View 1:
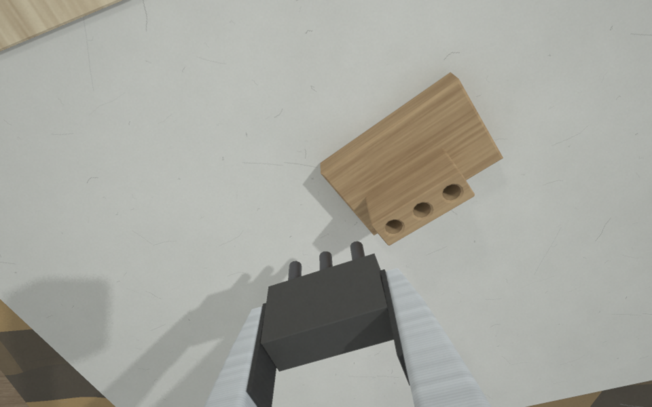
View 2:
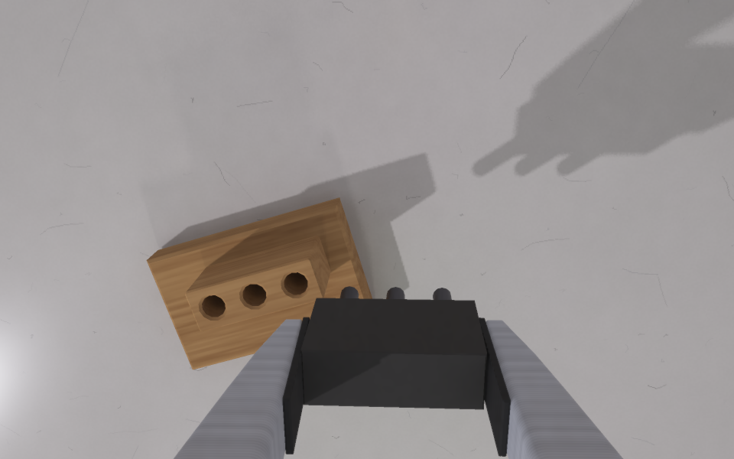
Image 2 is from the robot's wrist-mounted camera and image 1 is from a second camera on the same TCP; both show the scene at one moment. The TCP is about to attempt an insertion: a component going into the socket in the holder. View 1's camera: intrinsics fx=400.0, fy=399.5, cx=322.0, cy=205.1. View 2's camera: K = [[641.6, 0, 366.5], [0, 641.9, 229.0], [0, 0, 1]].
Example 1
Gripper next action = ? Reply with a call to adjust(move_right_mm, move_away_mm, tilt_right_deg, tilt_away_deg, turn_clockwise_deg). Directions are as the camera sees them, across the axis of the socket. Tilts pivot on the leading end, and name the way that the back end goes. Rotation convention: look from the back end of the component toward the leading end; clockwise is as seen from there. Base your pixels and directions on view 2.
adjust(-36.3, 13.0, 0, -3, -17)
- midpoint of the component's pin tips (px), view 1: [325, 256]
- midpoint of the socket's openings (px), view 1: [422, 211]
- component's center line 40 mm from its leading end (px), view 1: [330, 340]
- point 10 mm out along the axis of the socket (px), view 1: [429, 227]
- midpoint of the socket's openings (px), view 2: [253, 296]
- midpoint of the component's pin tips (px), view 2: [395, 295]
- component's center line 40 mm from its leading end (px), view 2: [393, 380]
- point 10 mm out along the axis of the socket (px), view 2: [245, 311]
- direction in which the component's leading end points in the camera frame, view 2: [0.06, -0.33, 0.94]
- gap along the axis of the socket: 5.1 mm
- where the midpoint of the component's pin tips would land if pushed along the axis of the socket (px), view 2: [395, 288]
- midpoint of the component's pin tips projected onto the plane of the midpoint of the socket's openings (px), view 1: [325, 247]
